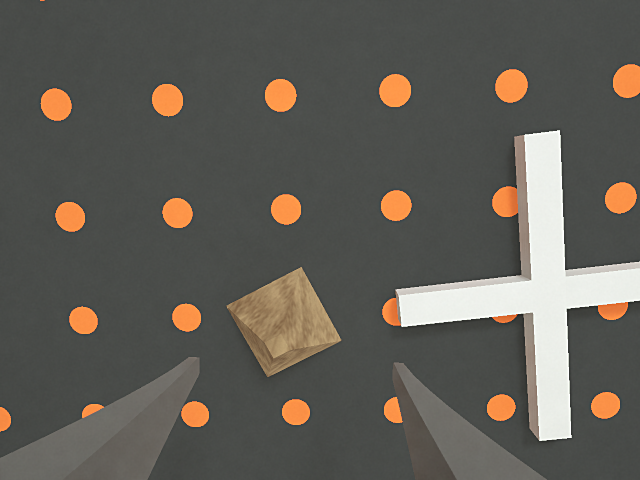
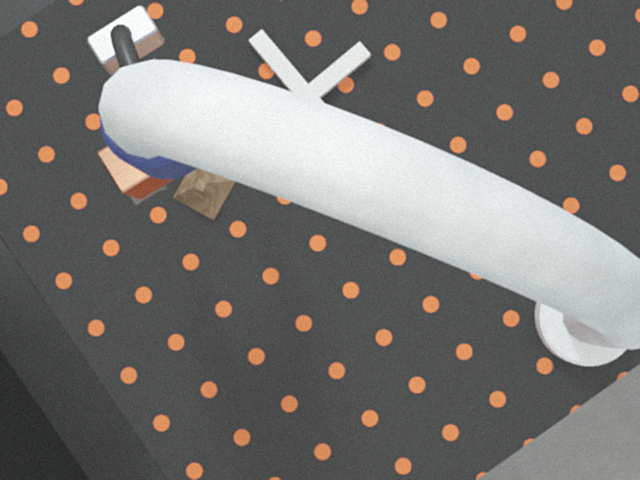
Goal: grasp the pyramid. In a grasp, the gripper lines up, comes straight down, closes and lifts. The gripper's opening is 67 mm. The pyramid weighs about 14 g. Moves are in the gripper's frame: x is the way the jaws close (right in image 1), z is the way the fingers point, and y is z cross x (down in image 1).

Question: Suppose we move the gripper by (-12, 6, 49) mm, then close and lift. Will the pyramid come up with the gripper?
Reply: No.
